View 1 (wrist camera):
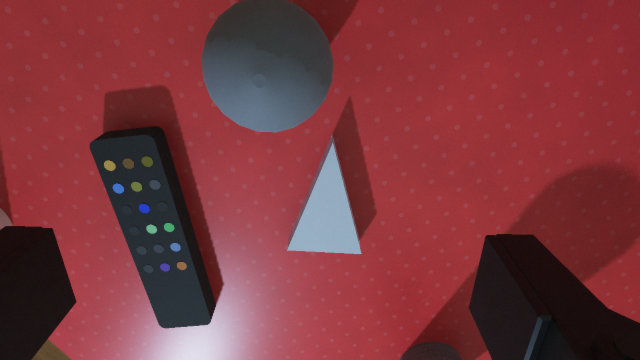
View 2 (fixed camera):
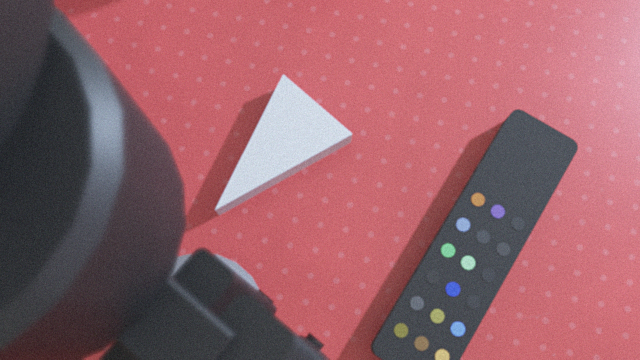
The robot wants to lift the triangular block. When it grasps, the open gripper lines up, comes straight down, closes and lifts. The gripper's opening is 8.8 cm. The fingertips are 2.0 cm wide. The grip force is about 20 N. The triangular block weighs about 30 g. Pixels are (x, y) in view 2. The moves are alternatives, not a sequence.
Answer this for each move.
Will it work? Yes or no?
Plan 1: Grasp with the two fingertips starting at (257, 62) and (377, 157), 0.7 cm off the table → Yes
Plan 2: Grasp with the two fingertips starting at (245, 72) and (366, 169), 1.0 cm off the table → Yes
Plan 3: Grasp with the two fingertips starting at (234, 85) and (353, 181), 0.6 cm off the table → Yes
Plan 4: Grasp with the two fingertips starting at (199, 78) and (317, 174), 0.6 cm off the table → Yes
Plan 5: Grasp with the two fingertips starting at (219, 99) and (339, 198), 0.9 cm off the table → Yes
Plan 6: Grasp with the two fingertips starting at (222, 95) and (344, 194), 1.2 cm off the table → Yes
